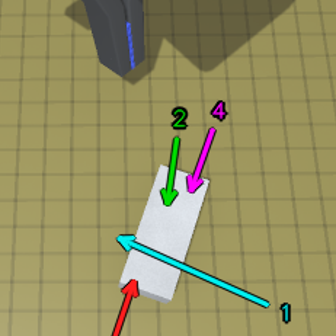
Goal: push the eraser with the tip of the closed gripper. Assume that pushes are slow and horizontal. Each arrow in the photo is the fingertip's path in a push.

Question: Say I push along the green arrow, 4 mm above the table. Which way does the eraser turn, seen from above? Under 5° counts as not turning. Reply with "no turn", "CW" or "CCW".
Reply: no turn
